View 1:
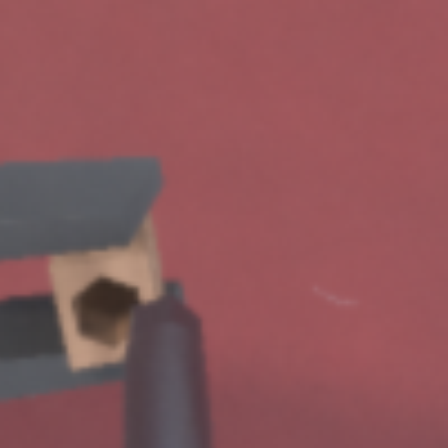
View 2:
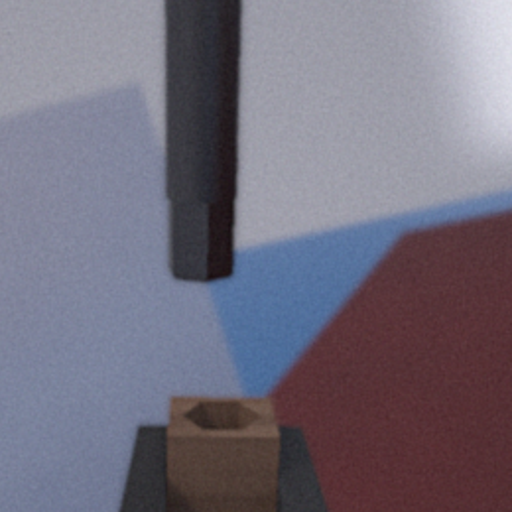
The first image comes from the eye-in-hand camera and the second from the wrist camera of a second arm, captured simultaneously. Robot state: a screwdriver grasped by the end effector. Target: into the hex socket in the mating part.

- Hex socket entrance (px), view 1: x=107, y=312
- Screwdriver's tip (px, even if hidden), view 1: x=163, y=328
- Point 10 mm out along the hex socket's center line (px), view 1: x=106, y=342
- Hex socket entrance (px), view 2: x=221, y=415
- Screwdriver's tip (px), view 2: x=200, y=275
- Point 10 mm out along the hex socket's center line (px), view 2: x=223, y=339
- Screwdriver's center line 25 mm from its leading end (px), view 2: x=202, y=69
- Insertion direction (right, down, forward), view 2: [-0.02, 0.95, 0.30]
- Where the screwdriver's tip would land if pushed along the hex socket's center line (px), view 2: x=198, y=392
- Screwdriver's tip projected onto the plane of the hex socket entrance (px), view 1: x=161, y=280
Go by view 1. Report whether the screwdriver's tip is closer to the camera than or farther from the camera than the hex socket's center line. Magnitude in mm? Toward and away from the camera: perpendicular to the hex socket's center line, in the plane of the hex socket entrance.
Closer, 4.1 mm
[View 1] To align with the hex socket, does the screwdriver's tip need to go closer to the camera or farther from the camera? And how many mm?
Farther, 4.1 mm
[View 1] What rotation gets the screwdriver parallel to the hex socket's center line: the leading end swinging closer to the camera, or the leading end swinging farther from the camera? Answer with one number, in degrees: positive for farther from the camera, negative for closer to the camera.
-0.4
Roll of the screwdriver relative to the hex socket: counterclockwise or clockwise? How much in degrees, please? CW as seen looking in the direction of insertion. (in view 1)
Clockwise, 20.9°
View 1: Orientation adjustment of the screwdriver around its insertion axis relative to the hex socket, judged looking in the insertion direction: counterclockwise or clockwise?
counterclockwise
